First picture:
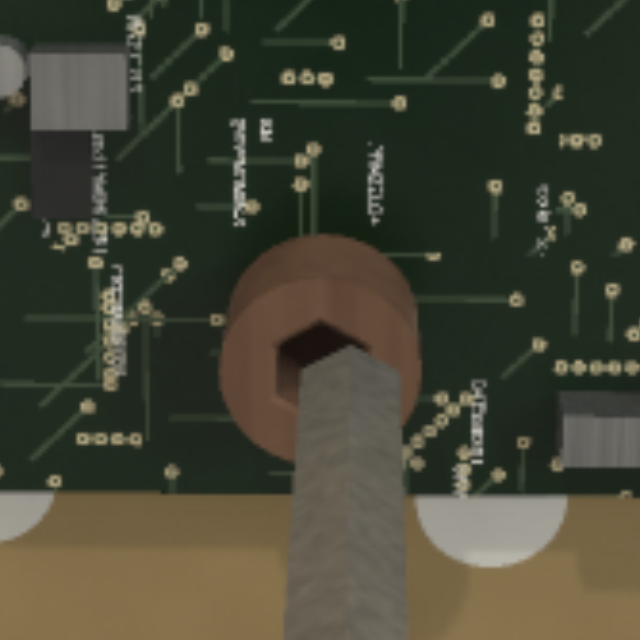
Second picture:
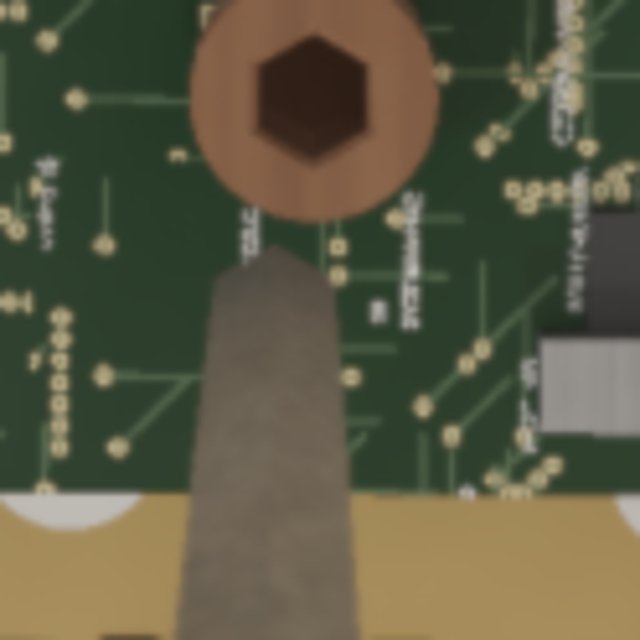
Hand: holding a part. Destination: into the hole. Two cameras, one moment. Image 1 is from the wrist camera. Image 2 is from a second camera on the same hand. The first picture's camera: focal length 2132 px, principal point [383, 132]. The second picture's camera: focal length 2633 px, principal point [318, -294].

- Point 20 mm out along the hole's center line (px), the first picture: [314, 496]
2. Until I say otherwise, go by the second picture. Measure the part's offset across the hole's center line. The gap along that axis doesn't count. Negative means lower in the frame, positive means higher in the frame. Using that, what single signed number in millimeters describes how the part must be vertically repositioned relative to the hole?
+7.2 mm
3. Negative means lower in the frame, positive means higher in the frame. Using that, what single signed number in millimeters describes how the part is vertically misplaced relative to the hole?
-7.2 mm
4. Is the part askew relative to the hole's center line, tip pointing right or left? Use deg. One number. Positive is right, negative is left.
0
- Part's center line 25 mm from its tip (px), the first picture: [346, 601]
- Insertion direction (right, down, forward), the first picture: [-0.01, -0.29, 0.96]
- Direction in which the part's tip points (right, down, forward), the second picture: [-0.01, -0.02, 1.00]
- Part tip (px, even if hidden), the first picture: [349, 393]
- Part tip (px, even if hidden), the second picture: [273, 311]
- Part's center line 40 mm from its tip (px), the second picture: [268, 575]
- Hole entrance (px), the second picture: [314, 97]
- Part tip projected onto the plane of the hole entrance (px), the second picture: [275, 217]
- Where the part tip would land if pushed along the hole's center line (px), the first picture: [351, 281]
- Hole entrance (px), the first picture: [320, 373]
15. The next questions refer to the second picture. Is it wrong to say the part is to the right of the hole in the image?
Yes
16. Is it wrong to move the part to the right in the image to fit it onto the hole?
No
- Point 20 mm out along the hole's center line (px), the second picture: [317, 174]
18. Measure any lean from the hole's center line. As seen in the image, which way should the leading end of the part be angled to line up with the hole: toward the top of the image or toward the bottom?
top
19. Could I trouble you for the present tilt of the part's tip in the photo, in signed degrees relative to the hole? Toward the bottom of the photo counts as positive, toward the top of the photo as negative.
+2°
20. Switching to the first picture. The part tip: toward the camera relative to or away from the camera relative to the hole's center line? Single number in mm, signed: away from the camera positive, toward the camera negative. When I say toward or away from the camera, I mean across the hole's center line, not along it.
-7.3
